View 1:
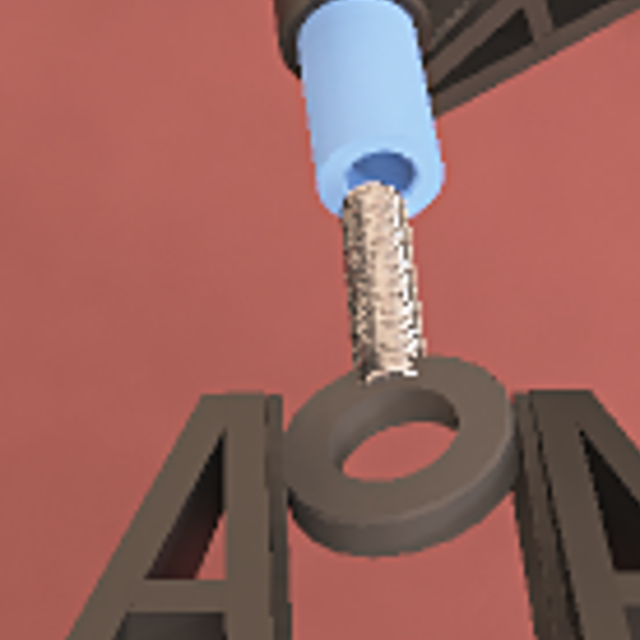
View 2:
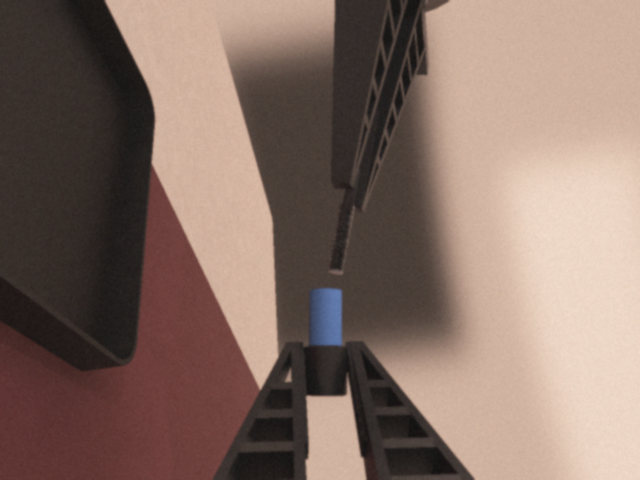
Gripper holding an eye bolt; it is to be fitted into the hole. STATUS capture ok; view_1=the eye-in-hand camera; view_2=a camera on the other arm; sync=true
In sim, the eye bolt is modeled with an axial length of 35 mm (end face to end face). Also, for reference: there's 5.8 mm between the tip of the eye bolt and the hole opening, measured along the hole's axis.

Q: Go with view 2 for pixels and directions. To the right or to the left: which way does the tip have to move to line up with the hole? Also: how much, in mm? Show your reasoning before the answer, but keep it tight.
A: Tip at (335, 272), hole at (325, 290)
Gap along the axis ≈ 5.8 mm
Pushed straight in, it lands at (335, 291)
Its miss has a component of 9.8 px to the right
Scale that way ≈ 3.32 px/mm
Offset = 9.8 / 3.32 = 3.0 mm
Final answer: Left, 3.0 mm
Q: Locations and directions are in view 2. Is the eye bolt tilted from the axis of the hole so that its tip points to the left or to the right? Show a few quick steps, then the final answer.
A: Tip at (335, 272)
20 mm back along its center line: (346, 211)
If it were straight, that would be at (334, 209)
The difference has a component of 11.8 px to the right
At about 3.19 px/mm, that's 11.8 / 3.19 = 3.7 mm
Its rear end leans asin(3.7 / 20) = 11° that way, so its tip points to the left
Final answer: Left
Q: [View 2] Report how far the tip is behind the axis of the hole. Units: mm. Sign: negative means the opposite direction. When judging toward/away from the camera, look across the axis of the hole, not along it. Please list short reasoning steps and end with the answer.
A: View 2: tip at (335, 272), hole at (325, 290)
View 1: tip at (373, 209), hole at (380, 179)
Let g be the gap along the axis, d the offset away from view 2's camera, and s the offset to the right in view 2
s ≈ 2.9 mm
In view 2 it looks 5.6 mm out along the axis: 0.99 g - 0.14 d = 5.6
In view 1 it looks -0.9 mm across the axis (right is positive): -1.0 d - 0.05 s = -0.9
Solving: g = 5.8 mm, d = 0.8 mm
Final answer: 0.8
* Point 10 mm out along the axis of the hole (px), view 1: (397, 275)
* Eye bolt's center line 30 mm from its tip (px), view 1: (402, 484)
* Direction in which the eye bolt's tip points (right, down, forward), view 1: [-0.05, -0.46, 0.89]
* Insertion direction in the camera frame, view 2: [0.00, 0.97, -0.24]
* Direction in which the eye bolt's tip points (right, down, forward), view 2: [-0.19, 0.95, -0.25]
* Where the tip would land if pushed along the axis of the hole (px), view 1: (364, 154)
